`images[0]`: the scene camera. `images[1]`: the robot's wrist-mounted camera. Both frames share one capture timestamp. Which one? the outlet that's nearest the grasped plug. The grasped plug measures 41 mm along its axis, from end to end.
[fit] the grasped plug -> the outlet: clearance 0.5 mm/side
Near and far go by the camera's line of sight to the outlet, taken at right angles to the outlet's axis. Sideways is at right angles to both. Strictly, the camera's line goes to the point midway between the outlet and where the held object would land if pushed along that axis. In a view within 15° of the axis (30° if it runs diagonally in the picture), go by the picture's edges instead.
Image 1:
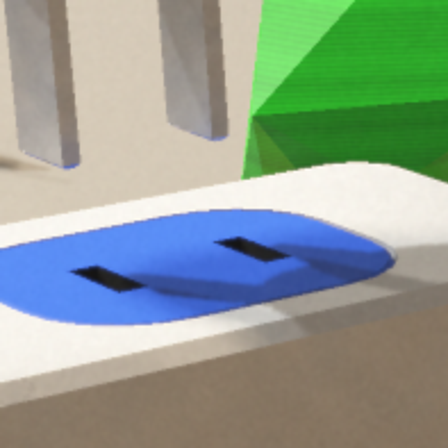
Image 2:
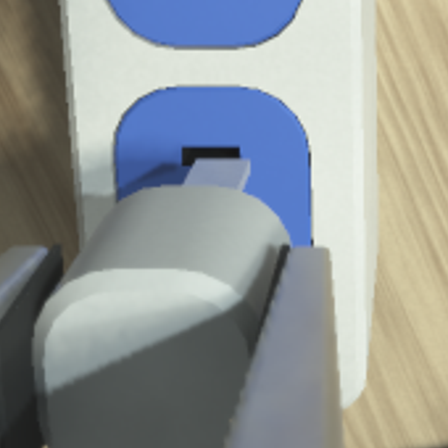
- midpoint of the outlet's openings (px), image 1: (181, 263)
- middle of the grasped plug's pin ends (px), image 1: (125, 147)
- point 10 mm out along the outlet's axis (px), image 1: (172, 134)
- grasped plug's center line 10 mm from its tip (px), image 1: (114, 14)
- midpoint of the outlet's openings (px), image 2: (213, 203)
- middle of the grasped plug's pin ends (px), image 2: (226, 213)
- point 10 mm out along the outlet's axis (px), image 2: (199, 235)
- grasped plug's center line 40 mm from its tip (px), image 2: (152, 387)
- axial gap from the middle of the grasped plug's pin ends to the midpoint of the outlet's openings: 8.8 mm
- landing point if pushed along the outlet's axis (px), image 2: (237, 186)
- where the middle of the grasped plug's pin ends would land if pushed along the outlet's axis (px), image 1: (134, 259)

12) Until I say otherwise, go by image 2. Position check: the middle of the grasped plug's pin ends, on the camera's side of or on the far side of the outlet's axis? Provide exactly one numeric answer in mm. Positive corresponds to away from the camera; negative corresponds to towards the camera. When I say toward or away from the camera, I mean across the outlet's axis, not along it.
-3.3

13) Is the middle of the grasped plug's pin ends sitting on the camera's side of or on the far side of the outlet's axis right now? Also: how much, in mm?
camera's side, 3.3 mm

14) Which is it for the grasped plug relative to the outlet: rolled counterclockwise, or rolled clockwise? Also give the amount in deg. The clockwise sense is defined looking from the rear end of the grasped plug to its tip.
0 degrees

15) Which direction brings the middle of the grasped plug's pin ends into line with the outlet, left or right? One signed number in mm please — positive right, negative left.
-2.0
